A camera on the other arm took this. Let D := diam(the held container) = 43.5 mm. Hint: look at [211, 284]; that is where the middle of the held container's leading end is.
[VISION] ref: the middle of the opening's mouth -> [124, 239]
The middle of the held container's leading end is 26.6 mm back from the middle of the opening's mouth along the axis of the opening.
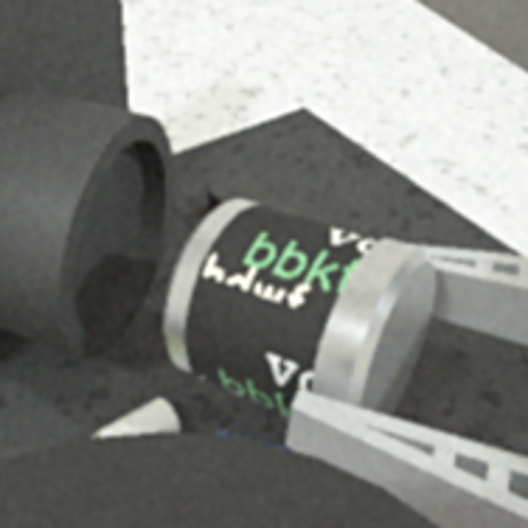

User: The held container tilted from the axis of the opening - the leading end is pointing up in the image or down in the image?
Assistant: up
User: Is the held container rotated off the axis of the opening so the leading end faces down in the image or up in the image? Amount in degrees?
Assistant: 3° up
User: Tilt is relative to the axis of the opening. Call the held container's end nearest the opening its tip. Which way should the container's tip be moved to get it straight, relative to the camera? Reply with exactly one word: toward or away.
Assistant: toward
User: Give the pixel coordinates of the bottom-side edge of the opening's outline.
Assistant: [97, 335]
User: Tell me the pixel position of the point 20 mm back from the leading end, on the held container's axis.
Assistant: [285, 310]
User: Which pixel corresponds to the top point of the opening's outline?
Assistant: [152, 142]
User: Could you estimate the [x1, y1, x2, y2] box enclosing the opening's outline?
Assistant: [73, 140, 166, 334]
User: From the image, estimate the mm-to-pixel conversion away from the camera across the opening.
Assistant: 1.5
